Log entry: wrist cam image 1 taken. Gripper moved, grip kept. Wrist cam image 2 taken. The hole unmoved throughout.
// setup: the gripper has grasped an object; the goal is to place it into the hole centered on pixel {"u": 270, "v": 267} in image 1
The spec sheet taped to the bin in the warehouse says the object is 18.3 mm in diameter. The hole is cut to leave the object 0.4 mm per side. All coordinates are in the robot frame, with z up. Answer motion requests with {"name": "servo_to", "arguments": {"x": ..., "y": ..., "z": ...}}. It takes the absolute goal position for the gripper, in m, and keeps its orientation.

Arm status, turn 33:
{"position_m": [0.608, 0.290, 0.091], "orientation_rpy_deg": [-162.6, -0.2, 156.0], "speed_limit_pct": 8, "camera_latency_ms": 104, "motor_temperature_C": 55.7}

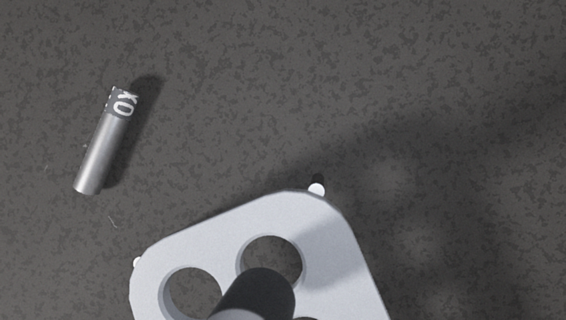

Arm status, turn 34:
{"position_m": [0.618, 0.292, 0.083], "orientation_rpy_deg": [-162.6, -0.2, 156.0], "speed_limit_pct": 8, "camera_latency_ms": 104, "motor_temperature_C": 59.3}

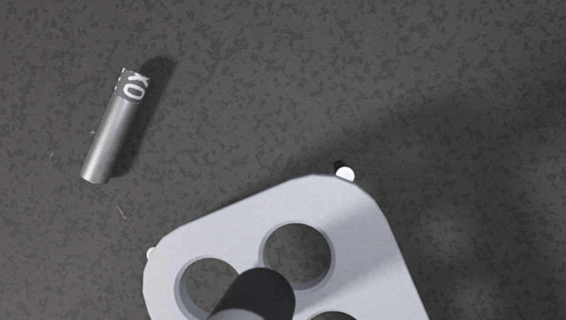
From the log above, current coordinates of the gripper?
[0.618, 0.292, 0.083]
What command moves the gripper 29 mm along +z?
{"name": "servo_to", "arguments": {"x": 0.618, "y": 0.292, "z": 0.112}}
